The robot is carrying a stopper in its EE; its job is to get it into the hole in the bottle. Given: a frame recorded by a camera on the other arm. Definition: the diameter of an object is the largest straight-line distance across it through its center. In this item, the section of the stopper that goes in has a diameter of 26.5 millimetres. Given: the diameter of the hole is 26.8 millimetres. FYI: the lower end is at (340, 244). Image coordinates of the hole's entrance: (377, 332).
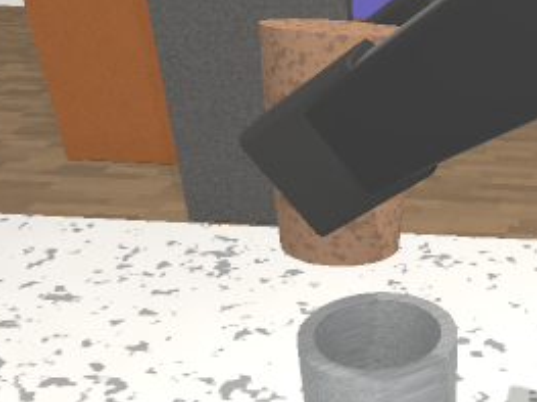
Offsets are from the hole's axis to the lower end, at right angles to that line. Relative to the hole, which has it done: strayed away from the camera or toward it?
away
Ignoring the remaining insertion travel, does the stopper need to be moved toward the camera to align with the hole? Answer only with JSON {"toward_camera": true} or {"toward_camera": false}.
{"toward_camera": true}
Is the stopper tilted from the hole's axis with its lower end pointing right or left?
Left
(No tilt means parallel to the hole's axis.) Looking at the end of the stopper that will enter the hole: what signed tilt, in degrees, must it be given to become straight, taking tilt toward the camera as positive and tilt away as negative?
-6°
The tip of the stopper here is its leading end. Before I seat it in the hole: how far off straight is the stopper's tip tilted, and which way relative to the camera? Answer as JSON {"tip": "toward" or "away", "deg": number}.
{"tip": "toward", "deg": 6}
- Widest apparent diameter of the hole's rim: 127 px
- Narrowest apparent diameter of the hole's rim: 70 px
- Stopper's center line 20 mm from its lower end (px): (340, 144)
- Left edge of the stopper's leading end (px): (280, 243)
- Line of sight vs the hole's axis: 57°
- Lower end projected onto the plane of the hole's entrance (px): (346, 327)
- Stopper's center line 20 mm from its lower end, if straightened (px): (332, 147)
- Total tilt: 7°
